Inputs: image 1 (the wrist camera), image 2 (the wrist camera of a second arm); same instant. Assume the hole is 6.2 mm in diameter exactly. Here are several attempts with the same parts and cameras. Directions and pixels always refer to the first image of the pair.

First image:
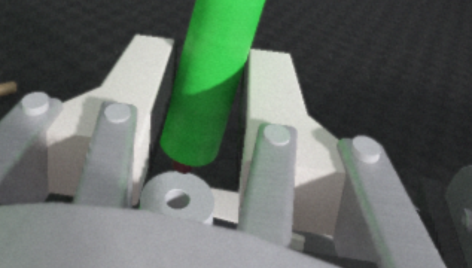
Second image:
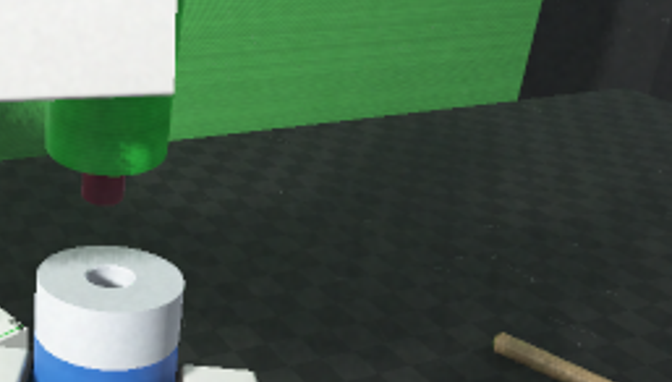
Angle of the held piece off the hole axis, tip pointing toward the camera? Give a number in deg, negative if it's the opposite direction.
-0.8
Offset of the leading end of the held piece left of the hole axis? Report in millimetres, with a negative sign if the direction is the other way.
-1
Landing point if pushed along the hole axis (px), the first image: (179, 204)
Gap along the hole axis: 11 mm

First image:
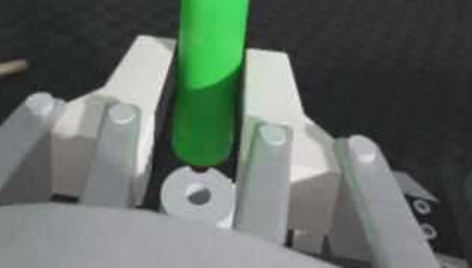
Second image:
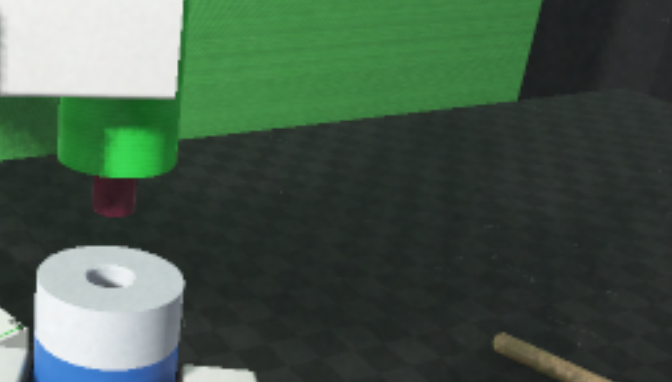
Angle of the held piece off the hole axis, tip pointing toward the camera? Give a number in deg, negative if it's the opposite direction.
0.0
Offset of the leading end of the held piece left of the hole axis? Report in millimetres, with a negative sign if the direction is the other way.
0
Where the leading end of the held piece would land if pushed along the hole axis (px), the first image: (197, 194)
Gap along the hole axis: 9 mm
